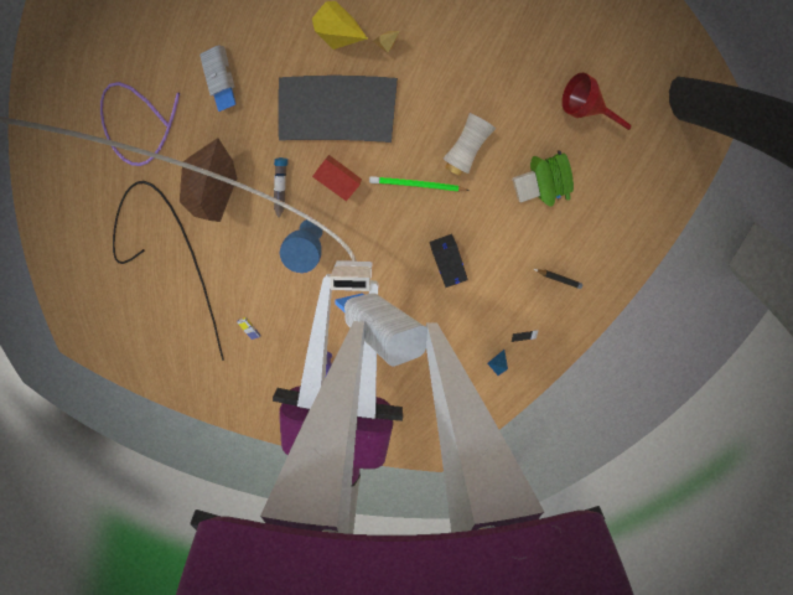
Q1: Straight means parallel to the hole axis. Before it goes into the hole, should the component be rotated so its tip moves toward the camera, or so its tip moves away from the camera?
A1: It should be rotated so its tip moves toward the camera.
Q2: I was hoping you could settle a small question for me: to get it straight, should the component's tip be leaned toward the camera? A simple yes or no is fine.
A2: Yes
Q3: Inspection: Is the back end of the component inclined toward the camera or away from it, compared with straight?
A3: The back end is inclined 13° toward the camera.
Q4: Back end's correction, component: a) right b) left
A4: b
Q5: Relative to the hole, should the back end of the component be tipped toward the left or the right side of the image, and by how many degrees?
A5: Toward the left side, 30 degrees
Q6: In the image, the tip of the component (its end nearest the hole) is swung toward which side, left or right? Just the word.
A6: left
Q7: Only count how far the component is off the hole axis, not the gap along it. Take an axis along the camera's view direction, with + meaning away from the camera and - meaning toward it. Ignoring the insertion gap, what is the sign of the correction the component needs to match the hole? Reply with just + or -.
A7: -
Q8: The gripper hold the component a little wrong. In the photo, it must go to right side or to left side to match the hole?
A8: Left side
